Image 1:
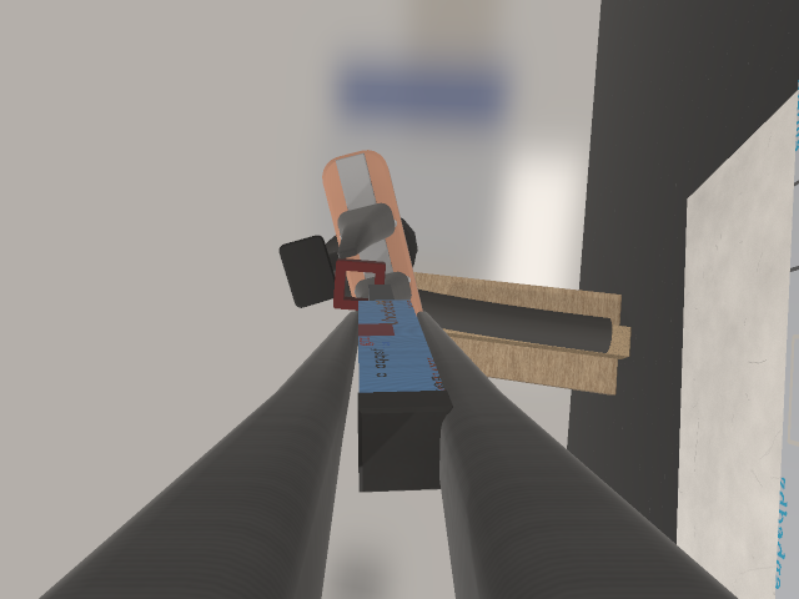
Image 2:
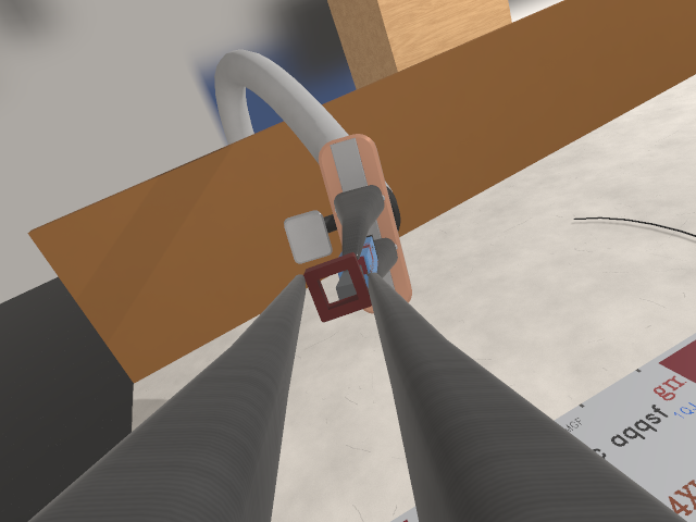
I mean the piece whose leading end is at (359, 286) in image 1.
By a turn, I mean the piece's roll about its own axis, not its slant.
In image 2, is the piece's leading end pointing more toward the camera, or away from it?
away
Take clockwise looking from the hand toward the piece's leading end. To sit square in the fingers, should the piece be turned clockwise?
yes
